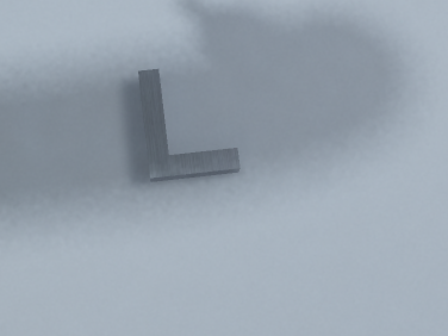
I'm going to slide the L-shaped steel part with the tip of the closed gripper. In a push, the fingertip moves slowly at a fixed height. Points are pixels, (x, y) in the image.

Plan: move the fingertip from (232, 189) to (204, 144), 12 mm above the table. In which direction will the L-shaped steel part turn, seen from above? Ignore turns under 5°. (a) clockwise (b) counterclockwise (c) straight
b
